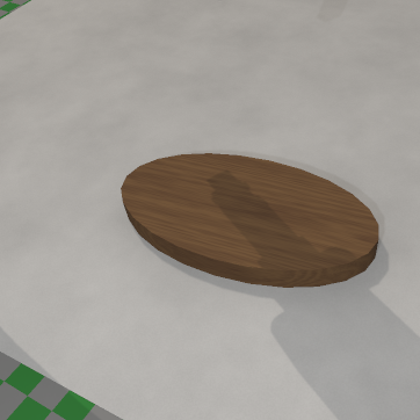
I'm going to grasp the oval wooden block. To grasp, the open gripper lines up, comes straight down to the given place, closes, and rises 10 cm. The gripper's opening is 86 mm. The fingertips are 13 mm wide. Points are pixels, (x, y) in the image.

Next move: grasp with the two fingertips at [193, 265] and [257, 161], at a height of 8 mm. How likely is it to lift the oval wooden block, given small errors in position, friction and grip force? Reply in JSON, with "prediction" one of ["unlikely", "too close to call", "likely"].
{"prediction": "likely"}
